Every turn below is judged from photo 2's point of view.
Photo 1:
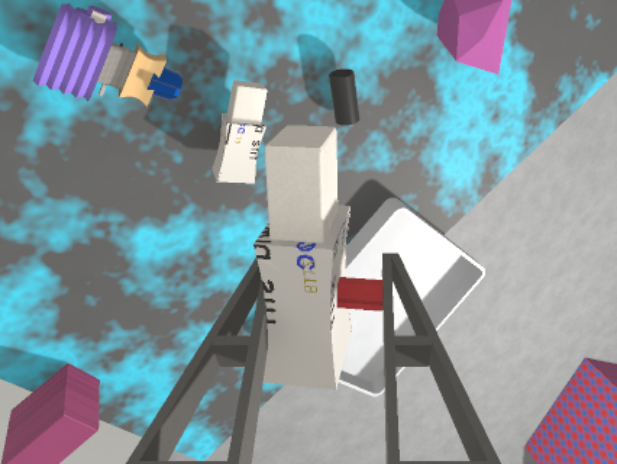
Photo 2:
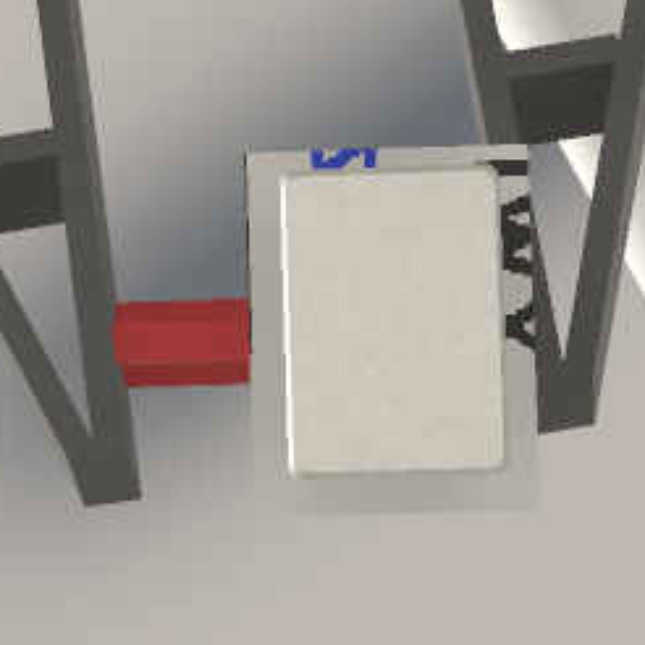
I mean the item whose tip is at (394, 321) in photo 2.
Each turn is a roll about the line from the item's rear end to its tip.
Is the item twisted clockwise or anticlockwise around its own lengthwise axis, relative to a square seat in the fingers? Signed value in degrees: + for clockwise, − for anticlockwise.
8
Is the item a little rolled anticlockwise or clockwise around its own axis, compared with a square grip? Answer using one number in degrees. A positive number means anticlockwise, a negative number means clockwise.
-8
